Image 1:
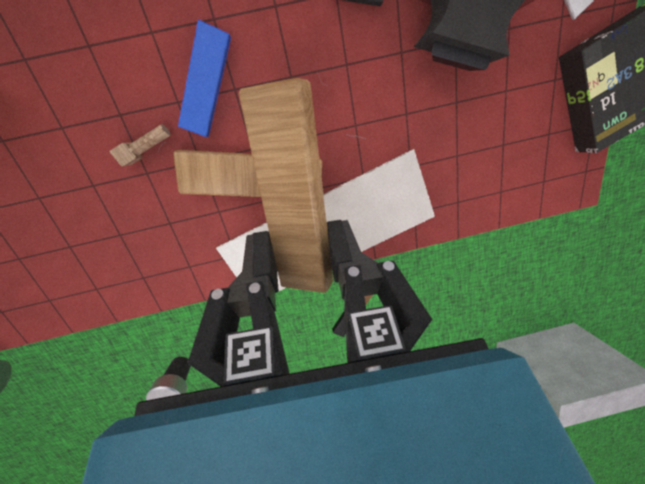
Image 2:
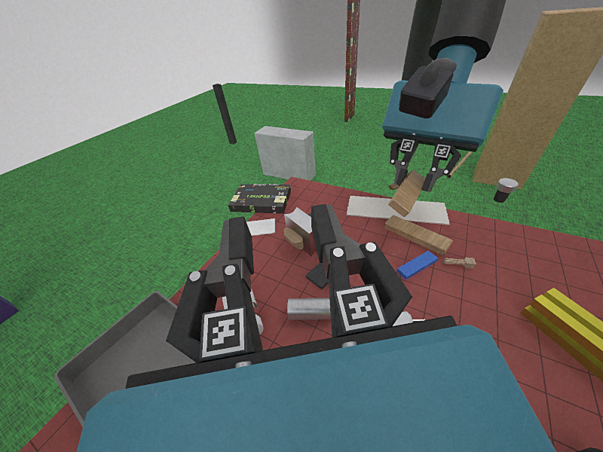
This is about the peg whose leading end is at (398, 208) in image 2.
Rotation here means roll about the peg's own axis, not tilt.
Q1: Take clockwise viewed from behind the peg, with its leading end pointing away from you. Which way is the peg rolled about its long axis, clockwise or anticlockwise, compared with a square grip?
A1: anticlockwise
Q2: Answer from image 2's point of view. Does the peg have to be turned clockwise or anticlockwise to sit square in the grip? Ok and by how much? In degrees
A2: 28.1 degrees anticlockwise
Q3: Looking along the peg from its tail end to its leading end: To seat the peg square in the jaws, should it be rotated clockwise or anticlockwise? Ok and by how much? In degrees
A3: 28.1 degrees clockwise
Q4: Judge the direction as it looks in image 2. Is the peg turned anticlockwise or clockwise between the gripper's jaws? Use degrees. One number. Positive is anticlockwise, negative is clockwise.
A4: -28.1
